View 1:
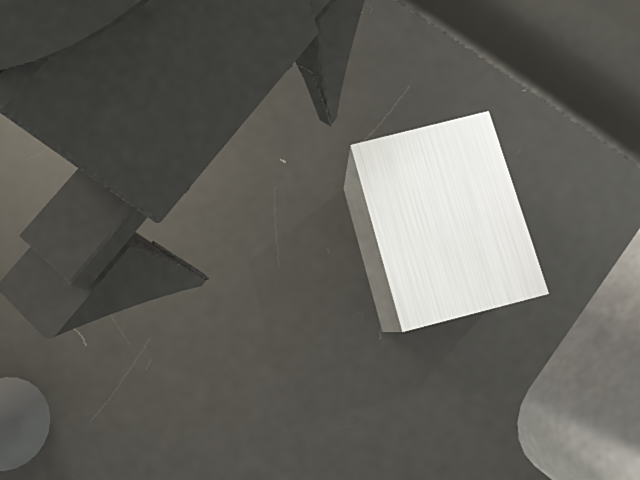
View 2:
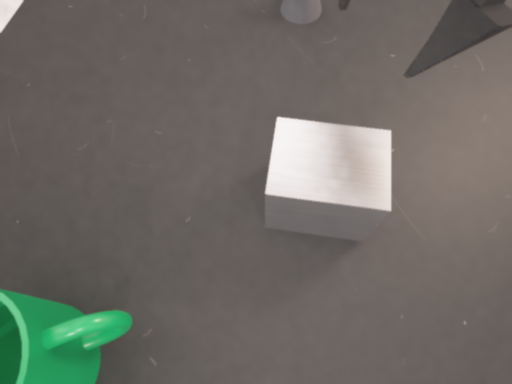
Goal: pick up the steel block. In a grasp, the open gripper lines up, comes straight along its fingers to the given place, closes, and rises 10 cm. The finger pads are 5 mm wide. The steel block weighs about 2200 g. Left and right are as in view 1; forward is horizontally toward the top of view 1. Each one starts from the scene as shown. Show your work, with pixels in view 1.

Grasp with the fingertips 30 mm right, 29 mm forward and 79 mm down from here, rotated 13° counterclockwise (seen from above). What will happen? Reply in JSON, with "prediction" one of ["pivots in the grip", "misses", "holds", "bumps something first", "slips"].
Open fingertips: [321, 239] and [373, 124]
Their height above the table: 25 mm
Way in: clear.
The fingers overlap it by 16 mm from their tips.
They meet a corner or a slope.
That's too steep for friction to hold.
Answer: {"prediction": "slips"}

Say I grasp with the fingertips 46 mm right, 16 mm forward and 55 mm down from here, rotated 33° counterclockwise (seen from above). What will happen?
Open fingertips: [383, 264] and [390, 124]
Their height above the table: 49 mm
Way in: a finger hits the steel block at [383, 260].
Answer: A finger hits the steel block on the way in.
